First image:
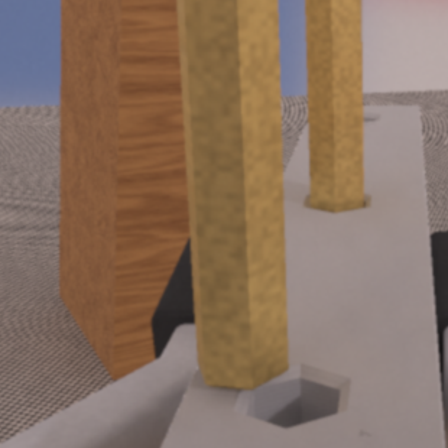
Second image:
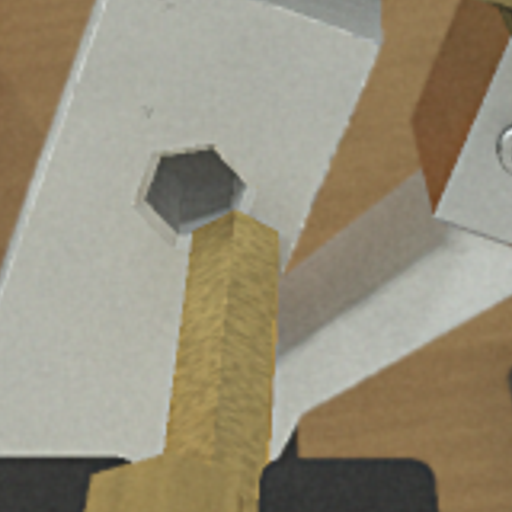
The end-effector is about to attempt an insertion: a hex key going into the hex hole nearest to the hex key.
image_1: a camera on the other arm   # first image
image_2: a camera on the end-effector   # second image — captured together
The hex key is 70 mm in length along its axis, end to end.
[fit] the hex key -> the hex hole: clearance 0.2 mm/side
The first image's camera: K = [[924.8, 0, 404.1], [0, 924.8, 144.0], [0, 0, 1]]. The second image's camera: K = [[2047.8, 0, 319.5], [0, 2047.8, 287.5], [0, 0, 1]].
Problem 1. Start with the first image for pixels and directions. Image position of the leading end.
(243, 370)
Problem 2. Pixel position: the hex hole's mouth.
(294, 393)
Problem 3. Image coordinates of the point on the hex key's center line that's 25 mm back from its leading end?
(229, 67)
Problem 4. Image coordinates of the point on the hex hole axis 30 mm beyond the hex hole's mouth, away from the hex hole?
(281, 9)
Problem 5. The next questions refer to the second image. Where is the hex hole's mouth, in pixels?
(195, 197)
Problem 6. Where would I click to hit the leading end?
(236, 250)
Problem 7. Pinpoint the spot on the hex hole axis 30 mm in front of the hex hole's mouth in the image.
(168, 414)
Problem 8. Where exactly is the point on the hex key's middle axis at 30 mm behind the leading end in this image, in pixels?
(216, 469)
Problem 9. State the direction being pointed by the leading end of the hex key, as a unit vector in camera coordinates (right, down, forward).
[0.01, -0.49, 0.87]
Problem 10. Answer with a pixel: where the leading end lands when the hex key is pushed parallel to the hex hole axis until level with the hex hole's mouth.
(236, 247)
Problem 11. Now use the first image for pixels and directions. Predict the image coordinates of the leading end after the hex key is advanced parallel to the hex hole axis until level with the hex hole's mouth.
(243, 375)
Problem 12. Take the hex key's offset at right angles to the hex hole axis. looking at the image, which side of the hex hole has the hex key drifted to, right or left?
left
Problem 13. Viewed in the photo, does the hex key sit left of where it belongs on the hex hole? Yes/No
Yes
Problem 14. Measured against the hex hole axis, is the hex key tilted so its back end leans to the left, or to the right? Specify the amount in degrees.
0°
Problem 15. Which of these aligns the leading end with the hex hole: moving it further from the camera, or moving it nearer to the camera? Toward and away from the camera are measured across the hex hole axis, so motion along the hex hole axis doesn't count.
Nearer
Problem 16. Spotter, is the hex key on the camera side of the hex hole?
No
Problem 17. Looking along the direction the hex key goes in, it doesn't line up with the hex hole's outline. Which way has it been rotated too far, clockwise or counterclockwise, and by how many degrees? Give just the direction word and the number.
counterclockwise 21
